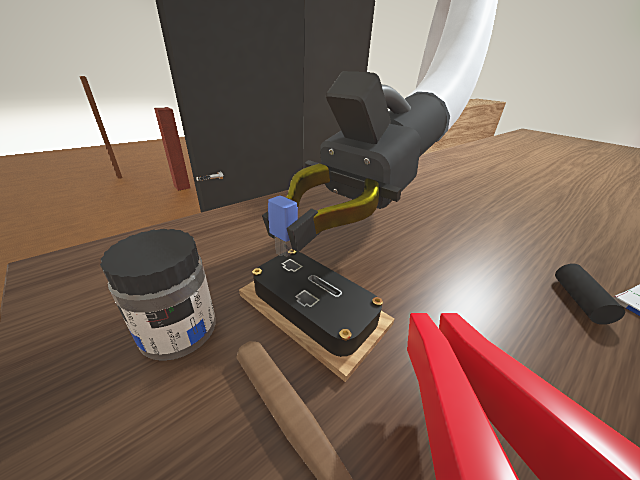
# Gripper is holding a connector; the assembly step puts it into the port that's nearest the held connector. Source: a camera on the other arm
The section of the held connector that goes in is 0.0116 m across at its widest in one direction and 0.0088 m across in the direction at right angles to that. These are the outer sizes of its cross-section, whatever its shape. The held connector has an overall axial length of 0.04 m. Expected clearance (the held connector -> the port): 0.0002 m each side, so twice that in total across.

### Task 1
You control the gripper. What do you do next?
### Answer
Move the connector 5.6 mm to the right and 4.3 mm away from the viewer. Then push it straight in.
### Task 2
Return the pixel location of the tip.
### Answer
(284, 252)
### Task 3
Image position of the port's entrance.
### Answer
(292, 265)
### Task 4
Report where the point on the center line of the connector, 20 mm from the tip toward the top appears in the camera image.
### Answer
(283, 228)
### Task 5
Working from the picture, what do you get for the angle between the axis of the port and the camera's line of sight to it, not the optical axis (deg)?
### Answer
51.7
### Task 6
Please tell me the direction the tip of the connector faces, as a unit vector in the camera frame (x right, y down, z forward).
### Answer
[-0.04, 0.84, 0.54]
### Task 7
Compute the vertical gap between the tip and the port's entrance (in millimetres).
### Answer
15.7
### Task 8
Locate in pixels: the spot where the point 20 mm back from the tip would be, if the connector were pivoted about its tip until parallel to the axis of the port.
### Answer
(283, 228)
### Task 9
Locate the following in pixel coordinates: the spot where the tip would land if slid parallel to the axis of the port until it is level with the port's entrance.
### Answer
(284, 268)
